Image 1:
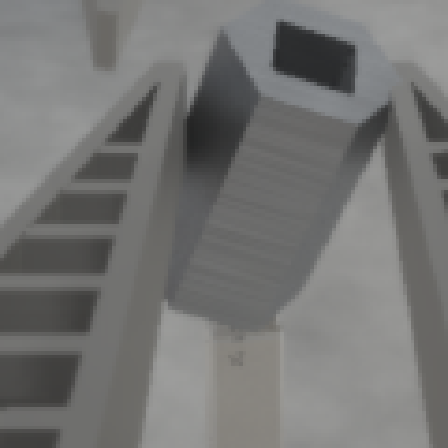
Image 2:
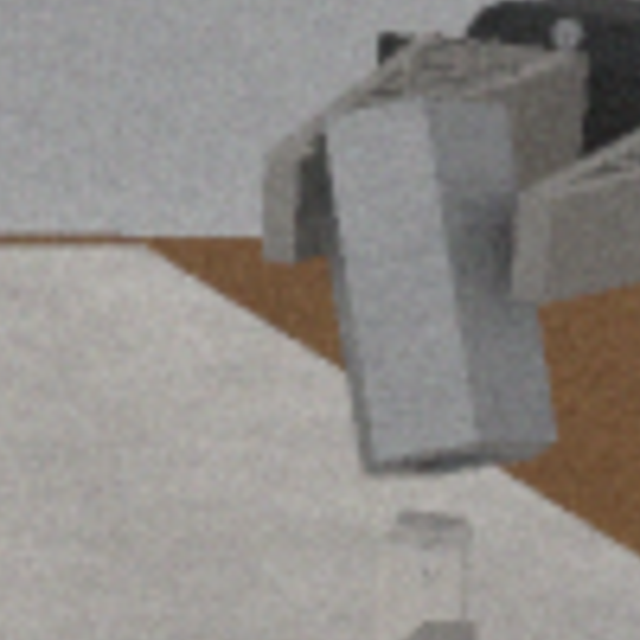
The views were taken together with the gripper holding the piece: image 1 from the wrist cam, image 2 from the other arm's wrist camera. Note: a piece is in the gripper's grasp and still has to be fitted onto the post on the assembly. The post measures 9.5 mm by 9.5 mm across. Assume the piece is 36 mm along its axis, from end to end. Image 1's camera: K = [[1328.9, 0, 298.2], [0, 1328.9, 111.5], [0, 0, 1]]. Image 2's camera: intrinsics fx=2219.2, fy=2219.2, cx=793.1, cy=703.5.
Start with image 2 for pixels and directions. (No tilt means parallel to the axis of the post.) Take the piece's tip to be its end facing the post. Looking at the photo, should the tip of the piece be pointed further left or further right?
It should be pointed further left.

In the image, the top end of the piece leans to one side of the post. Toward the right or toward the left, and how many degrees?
Toward the left, 13°

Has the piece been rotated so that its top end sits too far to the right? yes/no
no

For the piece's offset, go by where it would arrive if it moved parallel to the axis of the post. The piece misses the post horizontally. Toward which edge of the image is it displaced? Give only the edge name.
right

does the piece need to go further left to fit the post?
yes

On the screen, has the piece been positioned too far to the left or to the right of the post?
It has been positioned too far to the right.

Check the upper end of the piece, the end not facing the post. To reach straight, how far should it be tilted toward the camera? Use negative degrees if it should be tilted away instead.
23°

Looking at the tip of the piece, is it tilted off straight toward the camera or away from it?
Toward
